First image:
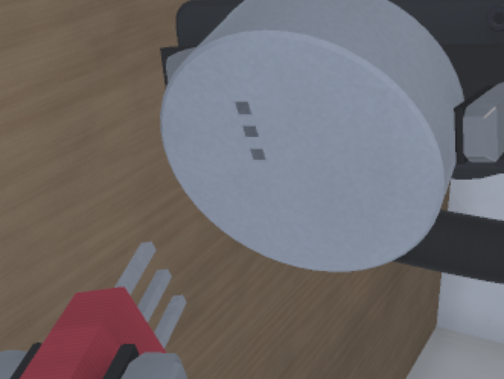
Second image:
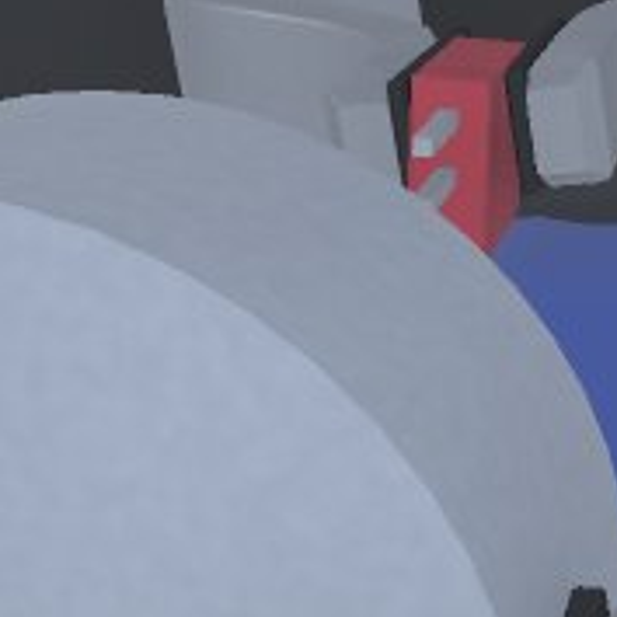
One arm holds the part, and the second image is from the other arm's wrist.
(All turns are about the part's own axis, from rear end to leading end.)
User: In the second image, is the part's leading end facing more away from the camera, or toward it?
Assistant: Toward
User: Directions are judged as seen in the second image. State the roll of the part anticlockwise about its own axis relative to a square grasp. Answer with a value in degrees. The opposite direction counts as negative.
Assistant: -11
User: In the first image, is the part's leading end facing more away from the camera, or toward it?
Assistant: Away
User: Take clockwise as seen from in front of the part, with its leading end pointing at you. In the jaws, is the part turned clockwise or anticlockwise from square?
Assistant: Clockwise
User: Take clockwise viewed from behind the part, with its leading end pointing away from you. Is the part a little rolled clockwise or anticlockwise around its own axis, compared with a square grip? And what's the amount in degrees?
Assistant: Anticlockwise, 11°
